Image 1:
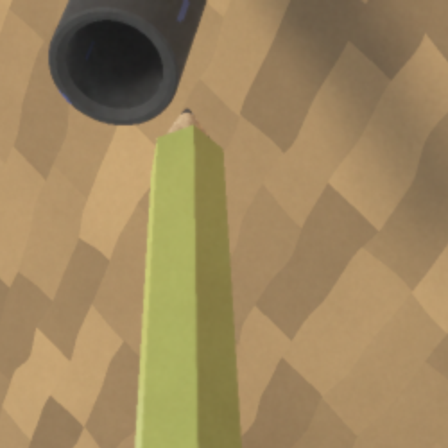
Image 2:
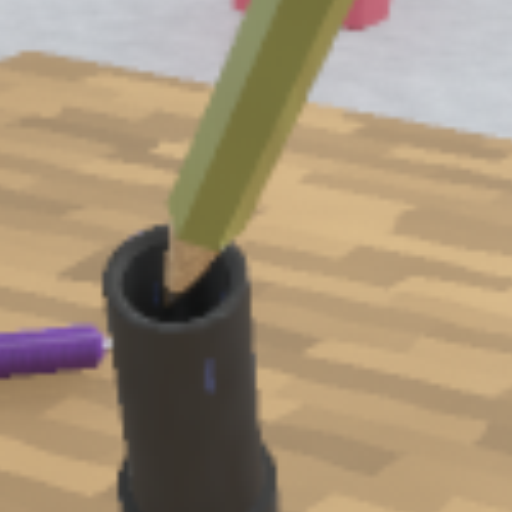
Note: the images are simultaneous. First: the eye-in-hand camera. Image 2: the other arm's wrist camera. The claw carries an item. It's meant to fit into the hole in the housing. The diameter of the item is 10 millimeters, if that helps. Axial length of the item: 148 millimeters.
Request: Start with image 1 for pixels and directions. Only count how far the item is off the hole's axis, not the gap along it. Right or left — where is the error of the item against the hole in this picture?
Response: Right
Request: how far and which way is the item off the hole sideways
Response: 12 mm right
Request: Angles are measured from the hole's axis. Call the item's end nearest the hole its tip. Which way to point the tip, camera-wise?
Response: Toward the camera.
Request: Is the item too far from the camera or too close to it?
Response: Too close to the camera, by 5 mm.
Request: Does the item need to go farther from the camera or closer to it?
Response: Farther from the camera, by 5 mm.
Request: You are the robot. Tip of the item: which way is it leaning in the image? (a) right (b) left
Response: b
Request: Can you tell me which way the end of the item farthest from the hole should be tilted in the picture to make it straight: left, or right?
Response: Left
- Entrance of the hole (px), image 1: (112, 69)
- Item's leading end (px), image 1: (187, 111)
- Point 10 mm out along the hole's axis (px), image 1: (97, 109)
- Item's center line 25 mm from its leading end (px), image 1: (187, 171)
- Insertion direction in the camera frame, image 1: [0.19, -0.75, 0.63]
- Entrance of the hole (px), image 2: (175, 275)
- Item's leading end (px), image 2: (167, 301)
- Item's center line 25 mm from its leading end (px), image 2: (212, 201)
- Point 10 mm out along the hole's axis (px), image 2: (169, 224)
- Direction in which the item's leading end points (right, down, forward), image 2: [-0.21, 0.39, 0.90]
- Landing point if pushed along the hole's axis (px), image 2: (173, 350)
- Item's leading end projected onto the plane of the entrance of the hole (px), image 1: (199, 73)
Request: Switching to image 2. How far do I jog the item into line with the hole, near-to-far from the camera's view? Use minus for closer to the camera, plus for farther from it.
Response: +13 mm
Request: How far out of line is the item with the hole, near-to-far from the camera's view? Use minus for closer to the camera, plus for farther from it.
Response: -13 mm
